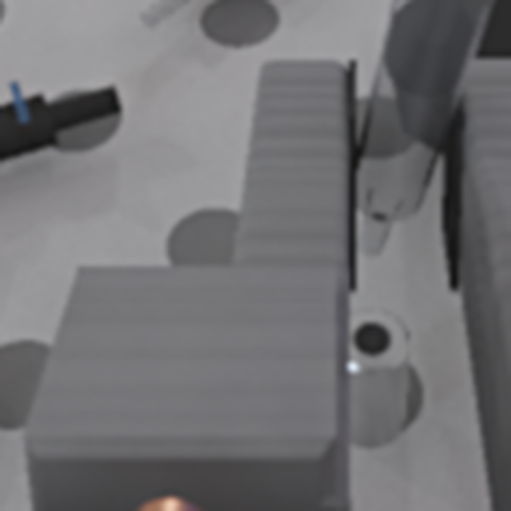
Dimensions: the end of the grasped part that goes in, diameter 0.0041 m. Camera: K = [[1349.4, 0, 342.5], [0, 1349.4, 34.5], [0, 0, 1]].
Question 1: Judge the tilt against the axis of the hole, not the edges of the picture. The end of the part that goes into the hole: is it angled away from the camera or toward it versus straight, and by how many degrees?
Away from the camera, 13°
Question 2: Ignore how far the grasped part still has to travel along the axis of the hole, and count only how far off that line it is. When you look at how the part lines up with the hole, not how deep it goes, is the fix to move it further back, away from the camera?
No
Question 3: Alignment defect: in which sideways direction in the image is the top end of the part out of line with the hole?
Right
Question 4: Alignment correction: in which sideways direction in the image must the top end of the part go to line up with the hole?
Left
